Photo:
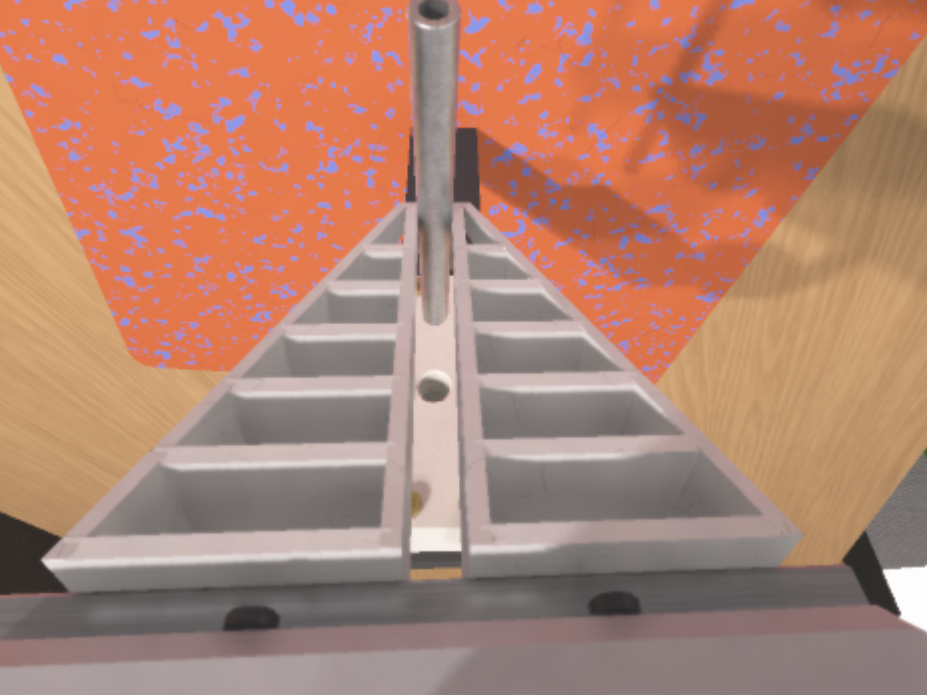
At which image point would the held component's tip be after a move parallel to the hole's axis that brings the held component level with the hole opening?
[435, 366]
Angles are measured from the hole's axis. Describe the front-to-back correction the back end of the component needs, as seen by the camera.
Leaning away from the camera
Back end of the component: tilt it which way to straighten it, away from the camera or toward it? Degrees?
Away from the camera, 12°
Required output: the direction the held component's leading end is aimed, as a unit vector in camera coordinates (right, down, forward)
[-0.05, 0.51, 0.86]
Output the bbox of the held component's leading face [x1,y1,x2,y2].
[422, 301, 447, 325]
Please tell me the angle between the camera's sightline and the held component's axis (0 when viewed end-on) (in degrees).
22 degrees
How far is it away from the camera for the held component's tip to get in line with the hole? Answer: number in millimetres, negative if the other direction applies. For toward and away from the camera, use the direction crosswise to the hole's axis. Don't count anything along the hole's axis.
-6
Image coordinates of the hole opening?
[434, 386]
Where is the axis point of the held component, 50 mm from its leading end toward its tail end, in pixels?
[434, 215]
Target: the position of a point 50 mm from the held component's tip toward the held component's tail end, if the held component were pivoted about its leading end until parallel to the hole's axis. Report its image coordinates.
[434, 173]
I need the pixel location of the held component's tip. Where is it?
[435, 313]
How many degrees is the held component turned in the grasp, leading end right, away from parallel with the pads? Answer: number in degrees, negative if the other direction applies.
0
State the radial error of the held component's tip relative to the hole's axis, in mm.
6 mm
